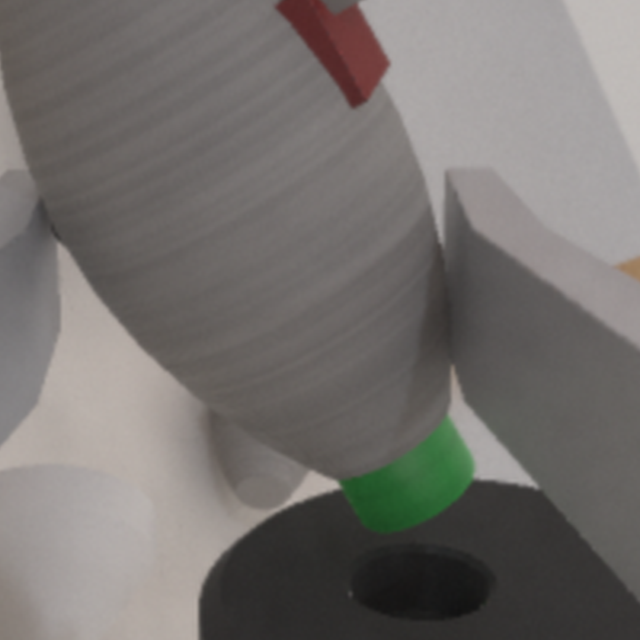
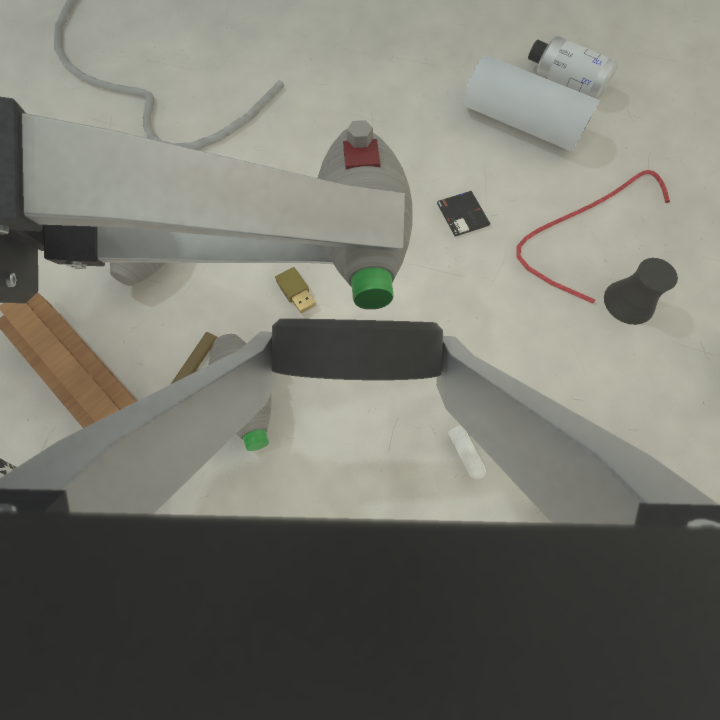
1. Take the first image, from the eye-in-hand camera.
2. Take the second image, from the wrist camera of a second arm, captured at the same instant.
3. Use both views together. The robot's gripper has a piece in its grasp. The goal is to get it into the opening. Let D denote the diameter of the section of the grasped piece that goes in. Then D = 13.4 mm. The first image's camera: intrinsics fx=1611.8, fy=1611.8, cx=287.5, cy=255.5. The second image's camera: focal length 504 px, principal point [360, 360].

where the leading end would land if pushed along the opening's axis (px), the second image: [372, 321]
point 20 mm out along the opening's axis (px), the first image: [425, 399]
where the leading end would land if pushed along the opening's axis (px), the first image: [418, 554]
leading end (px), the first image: [420, 494]
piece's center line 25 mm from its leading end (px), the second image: [366, 238]
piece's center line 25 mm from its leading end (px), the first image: [301, 293]
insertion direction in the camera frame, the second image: [-0.02, 1.00, 0.07]
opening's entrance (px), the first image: [420, 580]
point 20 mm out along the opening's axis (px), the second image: [358, 258]
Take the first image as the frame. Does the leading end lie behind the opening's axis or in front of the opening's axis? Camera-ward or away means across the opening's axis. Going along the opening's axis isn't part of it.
behind
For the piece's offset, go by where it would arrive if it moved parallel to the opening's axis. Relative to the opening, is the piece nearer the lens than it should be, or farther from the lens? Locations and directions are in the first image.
Farther
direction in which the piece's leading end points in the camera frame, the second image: [0.08, 0.90, -0.43]
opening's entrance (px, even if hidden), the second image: [356, 320]
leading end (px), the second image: [373, 299]
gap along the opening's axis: 7 mm
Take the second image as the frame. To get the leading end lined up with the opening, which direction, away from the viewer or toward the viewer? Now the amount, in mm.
1 mm toward
